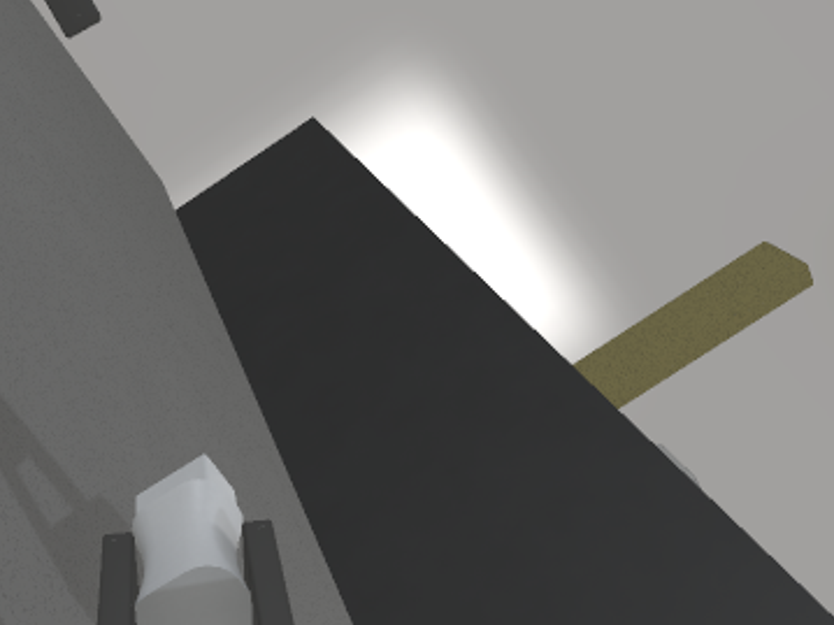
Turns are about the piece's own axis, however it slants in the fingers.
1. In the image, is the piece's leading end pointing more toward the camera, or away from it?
Away
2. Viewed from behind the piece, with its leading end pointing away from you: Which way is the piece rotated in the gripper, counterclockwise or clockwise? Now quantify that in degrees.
Counterclockwise, 30 deg
